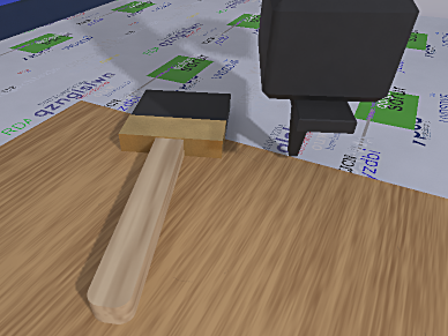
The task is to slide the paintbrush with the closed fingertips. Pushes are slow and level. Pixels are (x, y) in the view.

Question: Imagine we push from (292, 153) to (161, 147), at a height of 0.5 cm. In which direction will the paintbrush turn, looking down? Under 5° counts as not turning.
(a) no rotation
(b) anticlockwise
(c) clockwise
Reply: a
